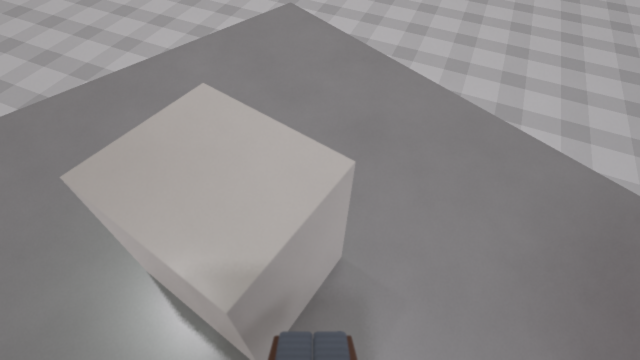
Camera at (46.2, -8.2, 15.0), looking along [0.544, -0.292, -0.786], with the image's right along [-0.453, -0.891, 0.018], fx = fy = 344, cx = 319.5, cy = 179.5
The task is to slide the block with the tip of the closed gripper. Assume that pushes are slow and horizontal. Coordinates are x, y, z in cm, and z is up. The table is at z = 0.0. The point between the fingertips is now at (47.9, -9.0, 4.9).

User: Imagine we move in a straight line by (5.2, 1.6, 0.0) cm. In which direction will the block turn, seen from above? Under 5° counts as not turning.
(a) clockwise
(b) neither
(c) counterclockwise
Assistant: a

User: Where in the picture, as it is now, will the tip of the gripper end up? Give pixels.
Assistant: (200, 228)

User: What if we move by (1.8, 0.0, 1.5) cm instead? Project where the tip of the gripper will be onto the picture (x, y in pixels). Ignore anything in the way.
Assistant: (282, 278)
